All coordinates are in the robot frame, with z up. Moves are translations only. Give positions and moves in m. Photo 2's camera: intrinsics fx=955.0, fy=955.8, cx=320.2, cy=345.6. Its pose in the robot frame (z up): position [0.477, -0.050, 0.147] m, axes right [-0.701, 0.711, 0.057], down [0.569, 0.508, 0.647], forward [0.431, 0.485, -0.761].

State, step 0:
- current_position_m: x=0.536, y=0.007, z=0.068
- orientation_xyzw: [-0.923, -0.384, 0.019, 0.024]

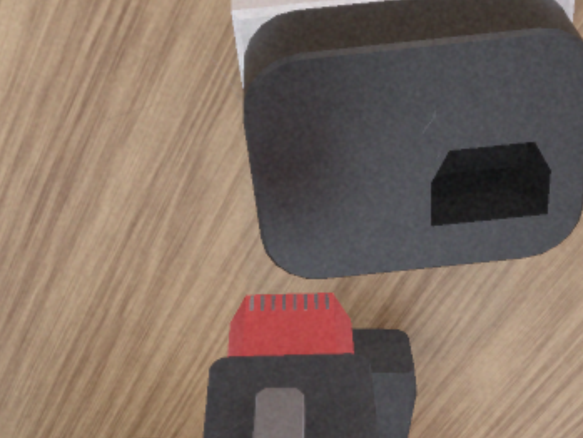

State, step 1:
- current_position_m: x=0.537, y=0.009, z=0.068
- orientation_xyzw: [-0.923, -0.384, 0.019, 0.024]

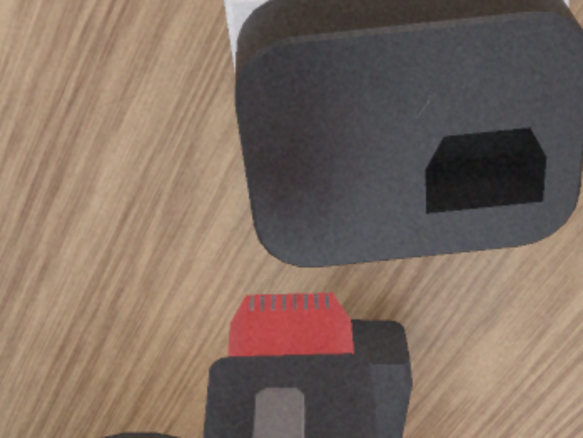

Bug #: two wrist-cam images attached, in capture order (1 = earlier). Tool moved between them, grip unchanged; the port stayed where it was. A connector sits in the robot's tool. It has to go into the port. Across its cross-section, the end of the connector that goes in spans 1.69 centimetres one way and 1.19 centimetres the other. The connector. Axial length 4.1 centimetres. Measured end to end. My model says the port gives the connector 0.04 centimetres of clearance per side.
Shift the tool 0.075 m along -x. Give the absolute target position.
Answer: x=0.462, y=0.009, z=0.068
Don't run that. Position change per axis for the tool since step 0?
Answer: x=0.001, y=0.002, z=0.000
